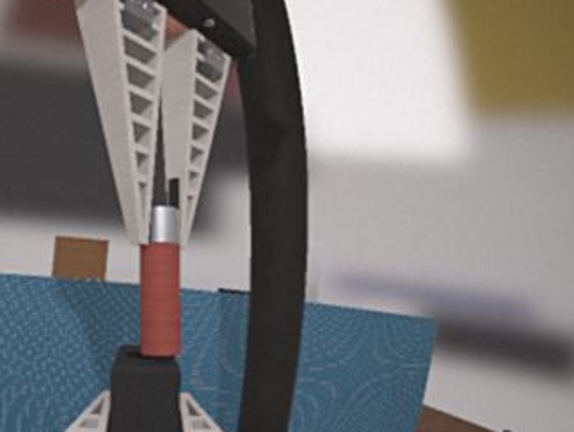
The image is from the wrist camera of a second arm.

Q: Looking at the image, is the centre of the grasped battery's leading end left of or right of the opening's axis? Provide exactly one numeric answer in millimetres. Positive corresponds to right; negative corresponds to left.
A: +7
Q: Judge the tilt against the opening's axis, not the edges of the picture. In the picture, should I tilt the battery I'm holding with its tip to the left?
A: Yes
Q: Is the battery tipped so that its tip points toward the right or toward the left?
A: Its tip points toward the right.
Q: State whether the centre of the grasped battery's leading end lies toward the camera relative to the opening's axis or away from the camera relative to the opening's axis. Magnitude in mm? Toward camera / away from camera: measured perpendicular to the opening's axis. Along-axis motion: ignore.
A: Hard to tell from this view: probably between 21 mm toward and 3 mm toward. I'd look again from closer, or from another side.
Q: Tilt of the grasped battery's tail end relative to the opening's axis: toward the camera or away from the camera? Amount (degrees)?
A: Away, 3°
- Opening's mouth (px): (145,354)
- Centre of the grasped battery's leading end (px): (160,353)
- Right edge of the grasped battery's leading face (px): (181,353)
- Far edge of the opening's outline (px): (145,351)
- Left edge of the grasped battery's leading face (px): (140,353)
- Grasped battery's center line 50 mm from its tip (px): (159,242)
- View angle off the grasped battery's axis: 82°
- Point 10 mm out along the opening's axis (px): (145,334)
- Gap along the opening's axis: 2 mm
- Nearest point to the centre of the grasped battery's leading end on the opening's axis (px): (145,350)
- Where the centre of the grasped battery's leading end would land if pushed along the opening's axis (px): (160,358)
